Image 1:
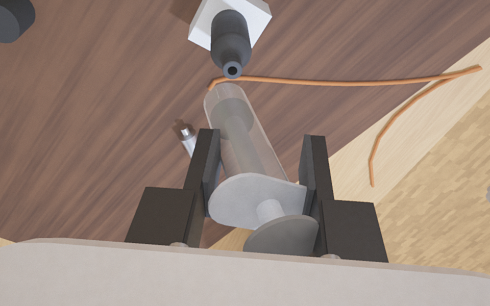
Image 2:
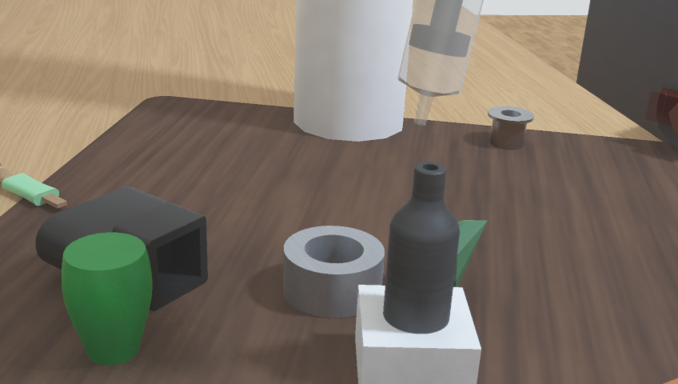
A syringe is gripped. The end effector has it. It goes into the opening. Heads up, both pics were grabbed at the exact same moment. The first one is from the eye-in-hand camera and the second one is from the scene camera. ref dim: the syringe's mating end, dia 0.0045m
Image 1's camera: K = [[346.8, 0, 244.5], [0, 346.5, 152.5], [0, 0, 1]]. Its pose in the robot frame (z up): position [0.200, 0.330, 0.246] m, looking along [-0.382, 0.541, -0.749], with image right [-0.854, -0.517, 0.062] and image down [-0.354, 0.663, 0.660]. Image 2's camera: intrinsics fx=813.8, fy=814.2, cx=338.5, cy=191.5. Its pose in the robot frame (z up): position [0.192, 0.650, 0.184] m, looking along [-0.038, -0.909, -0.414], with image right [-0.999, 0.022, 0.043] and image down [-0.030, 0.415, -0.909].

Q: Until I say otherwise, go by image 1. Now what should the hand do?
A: Swing the syringe's rear end 11° left, pivoting on its leading end. Shift the syringe 0.7 cm right and 0.1 cm towards the camera. Then guide it straight in.
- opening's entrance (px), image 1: (232, 70)
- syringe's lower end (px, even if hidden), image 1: (219, 89)
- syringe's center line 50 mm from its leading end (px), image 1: (246, 153)
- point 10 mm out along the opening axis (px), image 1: (233, 80)
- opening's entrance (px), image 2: (430, 167)
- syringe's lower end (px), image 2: (419, 123)
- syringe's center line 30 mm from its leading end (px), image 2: (442, 29)
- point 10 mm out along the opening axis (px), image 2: (433, 138)
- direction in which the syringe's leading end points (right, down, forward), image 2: [-0.20, 0.93, 0.30]
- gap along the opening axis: 1.7 cm
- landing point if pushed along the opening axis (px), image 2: (415, 171)
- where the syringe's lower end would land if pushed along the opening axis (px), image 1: (219, 72)

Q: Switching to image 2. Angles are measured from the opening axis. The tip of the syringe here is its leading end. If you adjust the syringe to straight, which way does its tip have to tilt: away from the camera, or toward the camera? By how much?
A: Away from the camera, 8 degrees

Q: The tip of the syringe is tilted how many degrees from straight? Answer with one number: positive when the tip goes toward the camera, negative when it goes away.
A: +8°
